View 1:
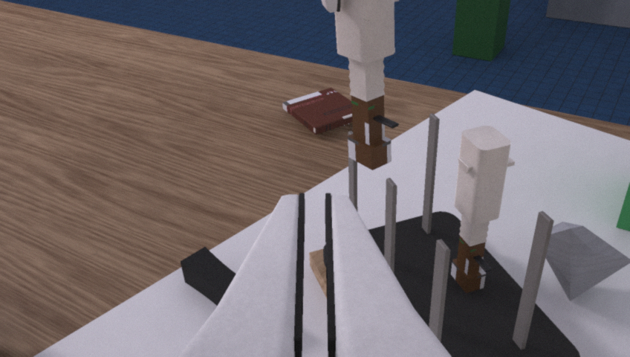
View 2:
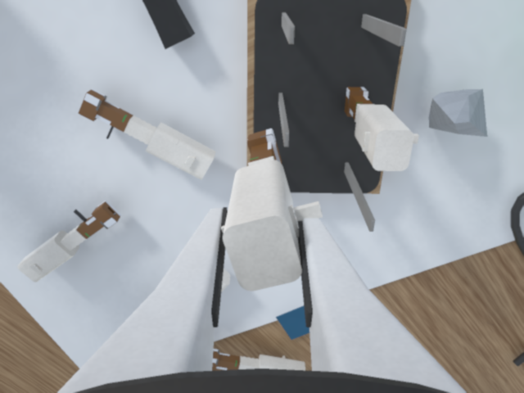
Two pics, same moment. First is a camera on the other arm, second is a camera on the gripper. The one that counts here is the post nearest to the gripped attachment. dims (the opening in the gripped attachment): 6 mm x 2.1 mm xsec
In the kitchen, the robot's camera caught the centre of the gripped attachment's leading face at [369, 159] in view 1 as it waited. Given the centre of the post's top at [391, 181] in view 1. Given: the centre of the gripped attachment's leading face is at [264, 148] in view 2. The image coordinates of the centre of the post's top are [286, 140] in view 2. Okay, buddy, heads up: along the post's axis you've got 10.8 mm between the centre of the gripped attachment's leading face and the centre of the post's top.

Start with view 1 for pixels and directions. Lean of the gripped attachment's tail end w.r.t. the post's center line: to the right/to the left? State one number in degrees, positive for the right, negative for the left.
-2

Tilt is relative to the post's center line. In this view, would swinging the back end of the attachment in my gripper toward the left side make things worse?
Yes

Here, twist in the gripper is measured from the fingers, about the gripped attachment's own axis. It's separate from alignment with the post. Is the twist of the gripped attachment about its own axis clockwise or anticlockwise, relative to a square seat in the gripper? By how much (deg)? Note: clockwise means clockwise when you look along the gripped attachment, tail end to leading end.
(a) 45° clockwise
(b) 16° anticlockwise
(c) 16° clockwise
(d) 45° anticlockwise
b

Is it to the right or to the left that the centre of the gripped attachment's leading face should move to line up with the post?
right

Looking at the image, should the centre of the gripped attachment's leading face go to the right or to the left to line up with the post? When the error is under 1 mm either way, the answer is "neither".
right

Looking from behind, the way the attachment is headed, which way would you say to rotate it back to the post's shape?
Clockwise.

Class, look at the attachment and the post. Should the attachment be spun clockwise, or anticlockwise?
clockwise

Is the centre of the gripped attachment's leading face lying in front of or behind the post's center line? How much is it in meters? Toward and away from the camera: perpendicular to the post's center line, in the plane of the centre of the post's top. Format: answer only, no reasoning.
0.0029 m in front

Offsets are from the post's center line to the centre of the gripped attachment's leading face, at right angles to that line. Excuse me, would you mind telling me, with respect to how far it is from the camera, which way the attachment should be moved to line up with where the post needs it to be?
Farther from the camera

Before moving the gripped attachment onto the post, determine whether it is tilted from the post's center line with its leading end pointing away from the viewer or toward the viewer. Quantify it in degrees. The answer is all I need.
3° toward

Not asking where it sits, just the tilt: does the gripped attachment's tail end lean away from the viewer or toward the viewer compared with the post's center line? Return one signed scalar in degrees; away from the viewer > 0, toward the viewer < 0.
3
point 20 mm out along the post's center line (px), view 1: [393, 132]
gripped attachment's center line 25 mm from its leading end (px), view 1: [367, 91]
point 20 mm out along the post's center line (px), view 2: [289, 160]
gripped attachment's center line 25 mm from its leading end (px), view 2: [264, 173]
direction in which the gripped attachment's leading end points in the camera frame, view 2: [0.01, -0.40, 0.92]
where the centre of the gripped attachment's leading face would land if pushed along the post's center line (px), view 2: [264, 138]
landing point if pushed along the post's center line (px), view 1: [369, 185]
